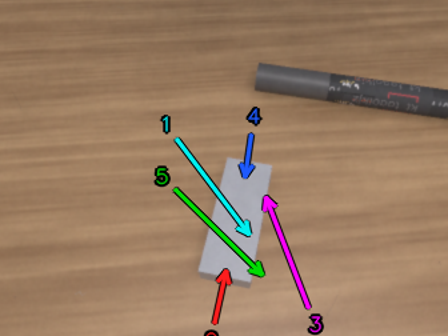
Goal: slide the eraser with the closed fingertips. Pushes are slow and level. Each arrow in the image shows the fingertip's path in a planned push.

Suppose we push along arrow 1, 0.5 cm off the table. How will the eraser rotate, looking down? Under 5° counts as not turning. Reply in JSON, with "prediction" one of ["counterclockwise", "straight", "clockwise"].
{"prediction": "clockwise"}
